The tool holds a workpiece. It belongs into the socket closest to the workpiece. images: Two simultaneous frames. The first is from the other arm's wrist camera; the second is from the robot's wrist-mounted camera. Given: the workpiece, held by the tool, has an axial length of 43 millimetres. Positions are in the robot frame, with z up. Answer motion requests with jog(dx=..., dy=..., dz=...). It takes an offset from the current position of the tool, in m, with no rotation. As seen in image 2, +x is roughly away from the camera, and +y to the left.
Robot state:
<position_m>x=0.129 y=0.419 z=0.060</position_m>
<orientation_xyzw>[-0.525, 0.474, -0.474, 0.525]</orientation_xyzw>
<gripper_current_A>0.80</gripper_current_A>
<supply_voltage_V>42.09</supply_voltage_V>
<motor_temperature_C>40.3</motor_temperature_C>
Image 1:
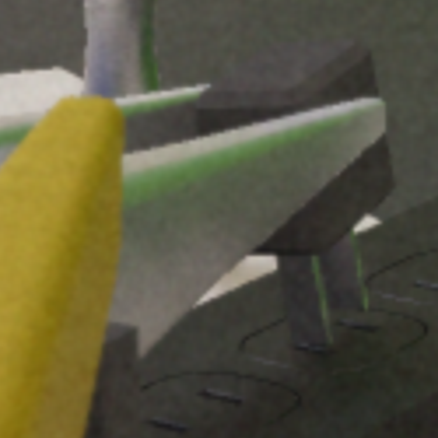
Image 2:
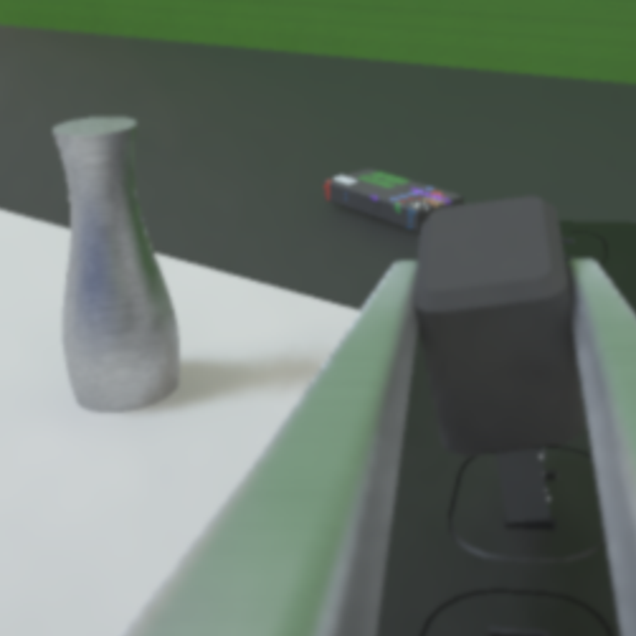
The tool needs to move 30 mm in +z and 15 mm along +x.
jog(dx=0.015, dy=0.000, dz=0.030)

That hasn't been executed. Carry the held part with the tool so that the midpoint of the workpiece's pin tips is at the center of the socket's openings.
jog(dx=0.000, dy=-0.001, dz=-0.001)
